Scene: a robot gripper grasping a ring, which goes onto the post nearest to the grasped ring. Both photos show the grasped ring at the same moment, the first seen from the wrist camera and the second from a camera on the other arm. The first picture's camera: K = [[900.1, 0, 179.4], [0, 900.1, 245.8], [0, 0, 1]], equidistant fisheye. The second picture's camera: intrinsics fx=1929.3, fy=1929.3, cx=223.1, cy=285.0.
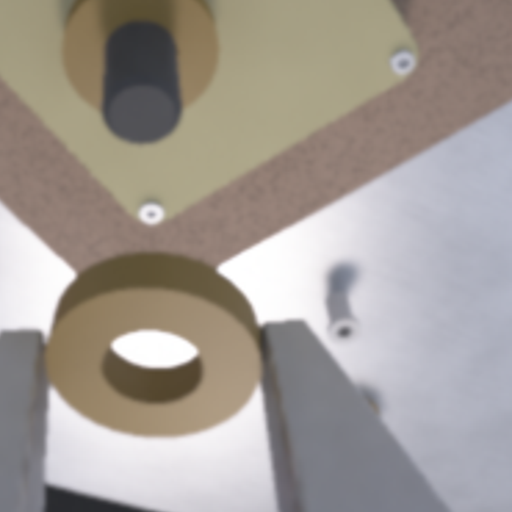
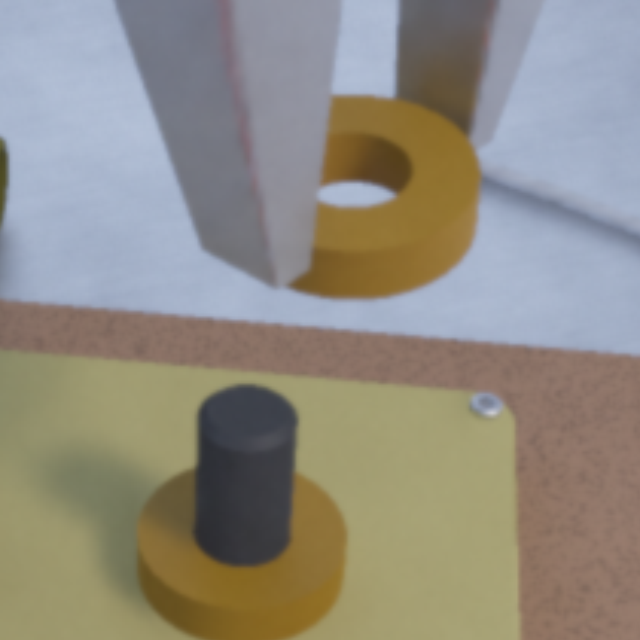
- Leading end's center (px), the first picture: (155,331)
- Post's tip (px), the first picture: (142,114)
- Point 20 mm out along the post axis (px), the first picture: (143,170)
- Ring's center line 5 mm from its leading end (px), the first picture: (154,352)
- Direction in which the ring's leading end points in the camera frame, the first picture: [0.04, -0.62, 0.78]
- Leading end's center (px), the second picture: (351,219)
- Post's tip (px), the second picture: (248,410)
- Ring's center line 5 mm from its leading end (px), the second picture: (352,191)
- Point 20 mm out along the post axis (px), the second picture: (252,312)
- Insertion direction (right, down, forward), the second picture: [-0.03, 0.79, 0.61]
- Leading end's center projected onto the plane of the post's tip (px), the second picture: (332,453)
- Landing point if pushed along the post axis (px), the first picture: (149,181)

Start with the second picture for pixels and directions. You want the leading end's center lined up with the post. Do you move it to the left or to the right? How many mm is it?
13.7 mm left

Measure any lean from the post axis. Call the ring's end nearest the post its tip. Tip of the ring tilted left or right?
Right

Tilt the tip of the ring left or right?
Left

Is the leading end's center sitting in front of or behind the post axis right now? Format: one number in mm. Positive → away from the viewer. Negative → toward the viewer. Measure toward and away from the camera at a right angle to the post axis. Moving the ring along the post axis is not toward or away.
-8.8

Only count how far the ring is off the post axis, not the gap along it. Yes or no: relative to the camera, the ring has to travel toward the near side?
No

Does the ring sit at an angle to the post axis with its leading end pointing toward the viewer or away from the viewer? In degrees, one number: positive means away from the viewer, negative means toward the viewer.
4.1

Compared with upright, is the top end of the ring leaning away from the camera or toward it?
toward

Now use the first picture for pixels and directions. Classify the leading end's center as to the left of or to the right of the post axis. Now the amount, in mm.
1.2 mm right

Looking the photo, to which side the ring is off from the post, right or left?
Right
